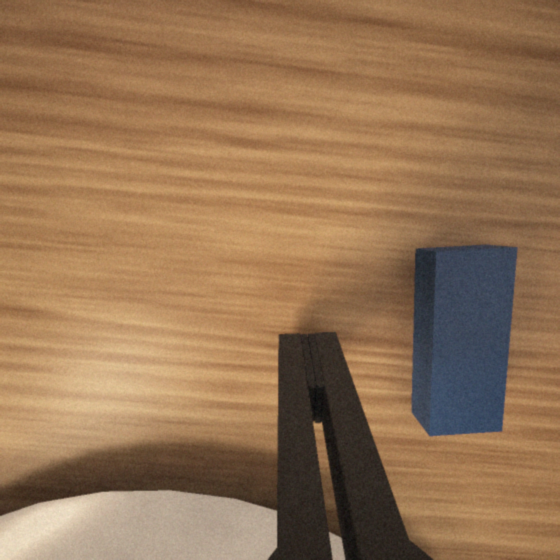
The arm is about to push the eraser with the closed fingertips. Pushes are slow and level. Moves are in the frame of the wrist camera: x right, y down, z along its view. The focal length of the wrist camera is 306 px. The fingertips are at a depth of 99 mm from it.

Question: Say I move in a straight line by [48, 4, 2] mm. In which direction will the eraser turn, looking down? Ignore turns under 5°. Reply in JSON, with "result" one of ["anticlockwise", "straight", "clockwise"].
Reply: {"result": "anticlockwise"}

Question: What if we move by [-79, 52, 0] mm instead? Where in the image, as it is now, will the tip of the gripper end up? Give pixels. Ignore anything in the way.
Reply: [61, 511]

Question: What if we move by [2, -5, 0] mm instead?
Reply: [312, 336]

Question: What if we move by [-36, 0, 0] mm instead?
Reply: [194, 351]
